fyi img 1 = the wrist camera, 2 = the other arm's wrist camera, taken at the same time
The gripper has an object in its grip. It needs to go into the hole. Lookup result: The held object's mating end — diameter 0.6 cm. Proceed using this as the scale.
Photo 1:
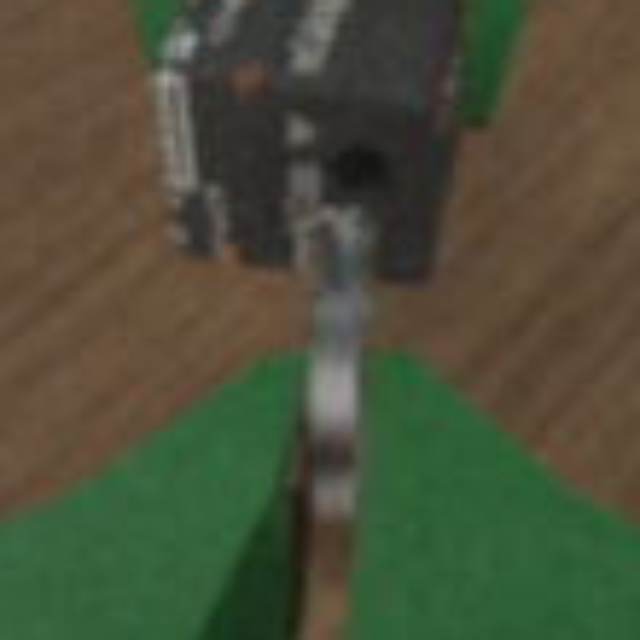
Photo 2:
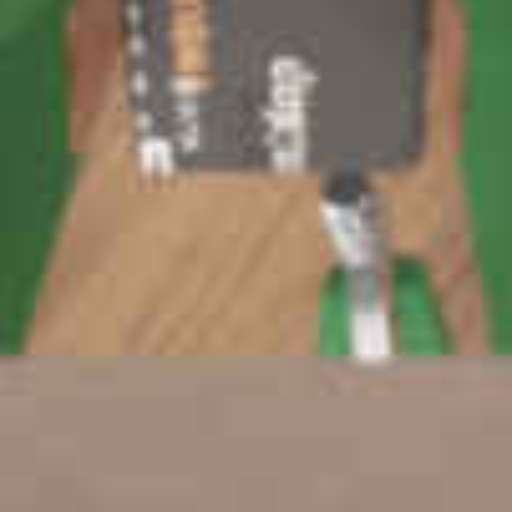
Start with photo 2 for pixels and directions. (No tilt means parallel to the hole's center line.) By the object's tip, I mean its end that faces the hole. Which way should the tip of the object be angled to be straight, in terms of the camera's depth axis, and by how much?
Away from the camera, 12°

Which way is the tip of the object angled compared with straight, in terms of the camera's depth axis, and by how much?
Toward the camera, 12°

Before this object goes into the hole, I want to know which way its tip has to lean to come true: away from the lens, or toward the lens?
Away from the lens

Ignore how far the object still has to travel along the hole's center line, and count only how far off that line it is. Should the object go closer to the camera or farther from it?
Farther

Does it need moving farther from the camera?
Yes.

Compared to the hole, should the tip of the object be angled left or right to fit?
Right.

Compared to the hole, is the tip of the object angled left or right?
Left.
